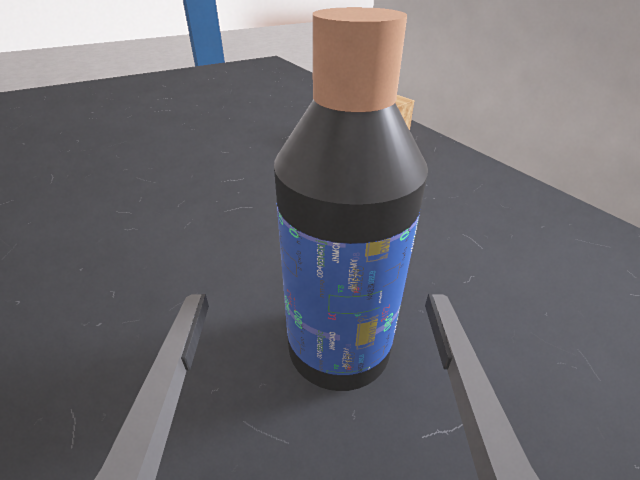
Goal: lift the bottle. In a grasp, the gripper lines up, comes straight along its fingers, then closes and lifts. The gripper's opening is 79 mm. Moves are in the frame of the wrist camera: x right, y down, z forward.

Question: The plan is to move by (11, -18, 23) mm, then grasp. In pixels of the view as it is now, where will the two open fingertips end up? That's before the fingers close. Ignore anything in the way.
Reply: (249, 248) and (436, 248)

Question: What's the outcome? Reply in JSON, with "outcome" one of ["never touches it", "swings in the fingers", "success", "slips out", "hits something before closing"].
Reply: {"outcome": "success"}
